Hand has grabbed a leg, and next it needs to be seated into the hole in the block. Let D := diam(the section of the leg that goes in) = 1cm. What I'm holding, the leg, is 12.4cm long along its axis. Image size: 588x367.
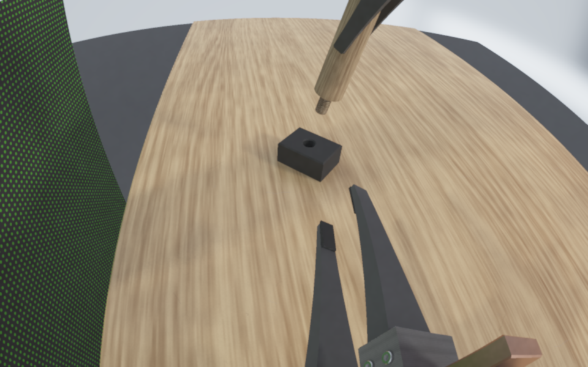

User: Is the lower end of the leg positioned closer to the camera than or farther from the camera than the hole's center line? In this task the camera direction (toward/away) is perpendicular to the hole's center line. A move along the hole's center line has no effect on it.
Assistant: closer
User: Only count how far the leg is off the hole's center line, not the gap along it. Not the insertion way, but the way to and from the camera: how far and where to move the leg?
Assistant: 5.2 mm farther from the camera
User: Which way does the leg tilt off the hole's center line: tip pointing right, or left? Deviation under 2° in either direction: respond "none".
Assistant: left
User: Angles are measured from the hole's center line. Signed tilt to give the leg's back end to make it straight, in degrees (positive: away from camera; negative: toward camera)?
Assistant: +7°
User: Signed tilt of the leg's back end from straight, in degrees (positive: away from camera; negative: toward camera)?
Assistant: -7°
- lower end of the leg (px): (320,111)
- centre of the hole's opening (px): (309,143)
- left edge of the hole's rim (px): (302,142)
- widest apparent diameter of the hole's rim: 12 px
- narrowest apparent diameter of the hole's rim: 7 px
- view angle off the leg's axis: 55°
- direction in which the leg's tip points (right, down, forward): [-0.25, 0.60, 0.76]
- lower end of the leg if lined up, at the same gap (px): (313,107)
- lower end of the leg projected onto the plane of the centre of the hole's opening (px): (315,147)
